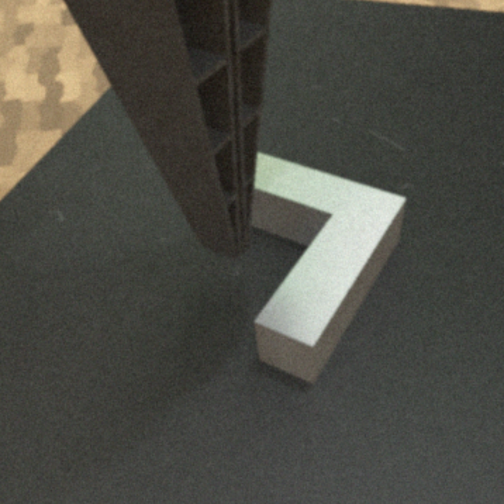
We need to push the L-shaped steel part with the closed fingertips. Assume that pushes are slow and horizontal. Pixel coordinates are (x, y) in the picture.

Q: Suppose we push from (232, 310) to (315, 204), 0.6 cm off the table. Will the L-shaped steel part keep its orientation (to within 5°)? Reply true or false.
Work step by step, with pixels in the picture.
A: In the picture, it goes mostly up.
The center of mass is at (313, 240). Projected to the push's height, it's at (313, 250).
The push's line passes left of the center of mass.
Pushing up, left of the center of mass, turns it clockwise.
Answer: false
